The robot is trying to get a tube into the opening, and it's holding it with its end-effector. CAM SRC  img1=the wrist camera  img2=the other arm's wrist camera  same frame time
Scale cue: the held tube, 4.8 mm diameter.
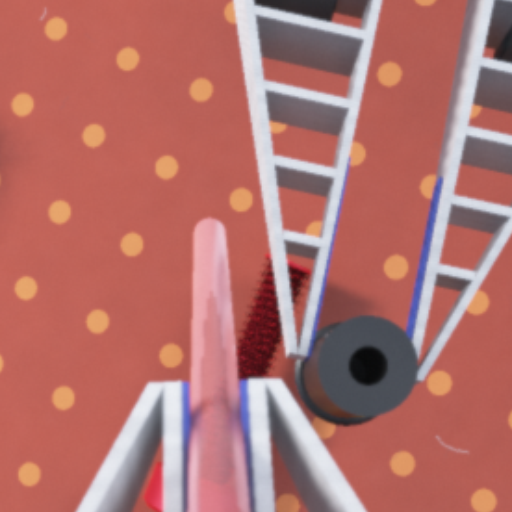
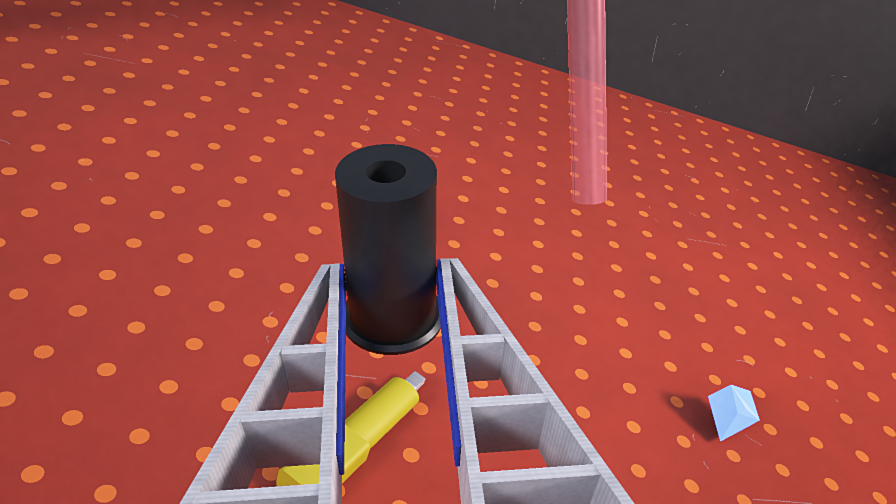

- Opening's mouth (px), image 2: (386, 171)
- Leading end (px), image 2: (589, 199)
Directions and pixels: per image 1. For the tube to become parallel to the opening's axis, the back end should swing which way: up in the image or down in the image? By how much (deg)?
Up, 20°
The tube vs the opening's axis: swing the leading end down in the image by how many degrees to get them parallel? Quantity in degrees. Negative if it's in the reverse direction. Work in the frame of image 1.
20
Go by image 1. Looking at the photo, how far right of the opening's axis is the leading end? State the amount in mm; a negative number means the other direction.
-25.0
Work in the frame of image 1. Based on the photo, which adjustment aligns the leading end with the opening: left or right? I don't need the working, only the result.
Right
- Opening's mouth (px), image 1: (368, 365)
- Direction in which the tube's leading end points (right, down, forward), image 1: [-0.07, -0.32, 0.95]
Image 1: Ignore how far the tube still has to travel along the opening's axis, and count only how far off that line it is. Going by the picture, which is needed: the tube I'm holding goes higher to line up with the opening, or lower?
lower
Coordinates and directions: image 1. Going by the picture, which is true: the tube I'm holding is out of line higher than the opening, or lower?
higher
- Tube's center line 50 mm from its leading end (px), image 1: (212, 322)
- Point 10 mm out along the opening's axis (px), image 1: (376, 362)
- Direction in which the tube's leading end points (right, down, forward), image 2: [0.09, 0.93, 0.37]
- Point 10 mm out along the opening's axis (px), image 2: (383, 115)
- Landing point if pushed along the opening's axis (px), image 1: (209, 237)
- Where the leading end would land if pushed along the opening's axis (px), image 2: (585, 221)
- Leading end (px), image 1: (209, 233)
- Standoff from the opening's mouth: 3.9 mm
